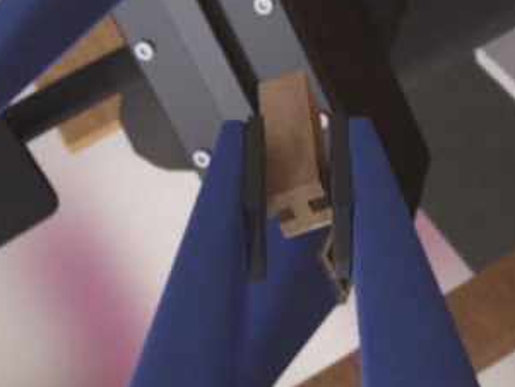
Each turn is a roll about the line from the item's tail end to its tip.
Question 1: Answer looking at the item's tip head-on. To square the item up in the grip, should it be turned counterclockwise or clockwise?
Counterclockwise
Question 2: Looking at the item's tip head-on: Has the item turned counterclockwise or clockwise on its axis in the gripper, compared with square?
Clockwise
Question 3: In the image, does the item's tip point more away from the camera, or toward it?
Away
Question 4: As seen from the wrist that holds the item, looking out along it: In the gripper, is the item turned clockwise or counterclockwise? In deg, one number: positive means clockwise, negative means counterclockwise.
-19
